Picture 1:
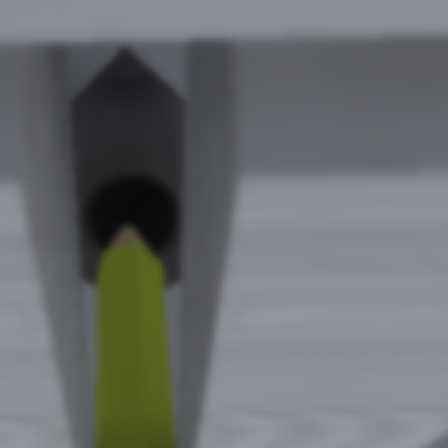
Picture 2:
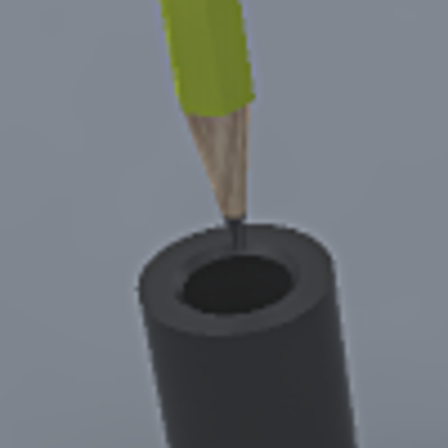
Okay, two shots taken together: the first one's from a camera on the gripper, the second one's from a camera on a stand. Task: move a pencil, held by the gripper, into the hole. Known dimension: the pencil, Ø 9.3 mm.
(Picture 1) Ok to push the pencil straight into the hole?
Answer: Yes. It's lined up and straight, so slide it straight in.
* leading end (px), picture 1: (127, 226)
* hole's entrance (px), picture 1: (132, 222)
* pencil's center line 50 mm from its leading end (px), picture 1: (132, 362)
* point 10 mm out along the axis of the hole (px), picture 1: (133, 245)
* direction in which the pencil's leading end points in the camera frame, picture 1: [-0.03, -0.44, 0.90]
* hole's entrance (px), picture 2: (236, 277)
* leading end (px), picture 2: (239, 248)
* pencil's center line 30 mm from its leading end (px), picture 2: (201, 11)
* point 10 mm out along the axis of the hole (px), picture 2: (224, 204)
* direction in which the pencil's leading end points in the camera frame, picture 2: [0.06, 0.71, 0.70]
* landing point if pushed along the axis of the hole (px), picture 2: (244, 279)
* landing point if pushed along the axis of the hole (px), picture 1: (127, 217)
